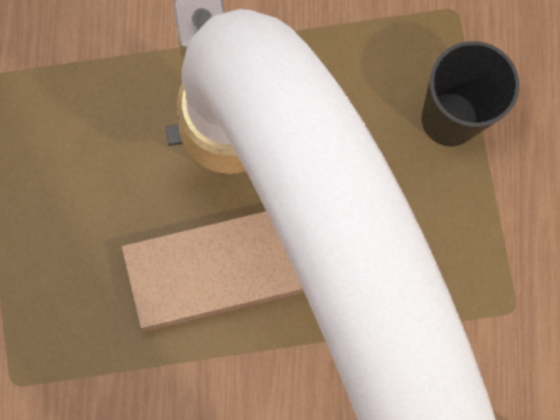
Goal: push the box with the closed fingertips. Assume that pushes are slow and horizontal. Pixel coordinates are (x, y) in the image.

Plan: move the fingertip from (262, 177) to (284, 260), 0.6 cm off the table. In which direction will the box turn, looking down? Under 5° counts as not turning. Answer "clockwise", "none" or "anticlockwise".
clockwise
